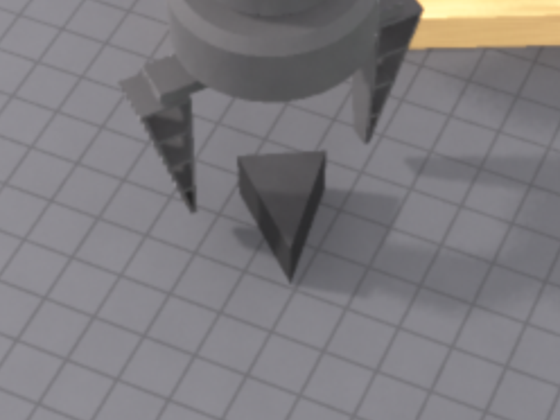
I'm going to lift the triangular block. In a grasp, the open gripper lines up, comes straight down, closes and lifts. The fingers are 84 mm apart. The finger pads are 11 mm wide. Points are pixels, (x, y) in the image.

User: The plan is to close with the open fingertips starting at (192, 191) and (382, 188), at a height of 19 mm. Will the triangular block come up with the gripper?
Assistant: Yes.
